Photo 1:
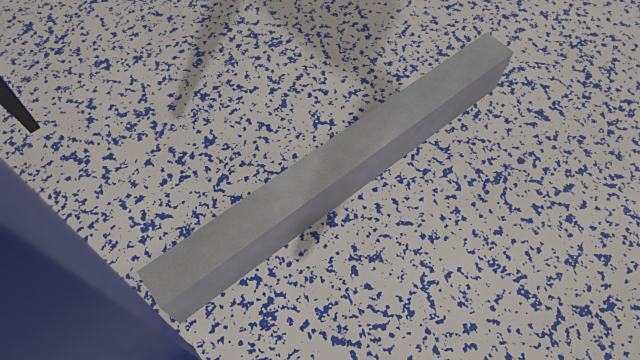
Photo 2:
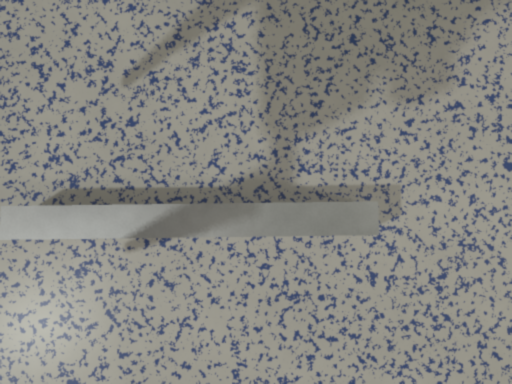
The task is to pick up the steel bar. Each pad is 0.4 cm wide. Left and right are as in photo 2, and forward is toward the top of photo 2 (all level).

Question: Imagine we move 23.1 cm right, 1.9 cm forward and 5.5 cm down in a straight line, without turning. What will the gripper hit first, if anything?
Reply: Nothing
